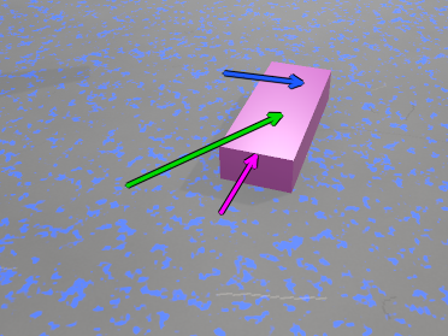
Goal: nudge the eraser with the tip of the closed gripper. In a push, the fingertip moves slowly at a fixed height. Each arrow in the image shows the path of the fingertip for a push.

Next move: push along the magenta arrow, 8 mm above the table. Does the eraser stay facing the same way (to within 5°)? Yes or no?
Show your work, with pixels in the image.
The push goes from (221, 212) to (255, 156).
In the image, it goes mostly up.
The center of mass is at (280, 119).
The push's line passes through the center of mass.
Pushing up, through the center of mass, slides it with almost no turn.
Answer: Yes
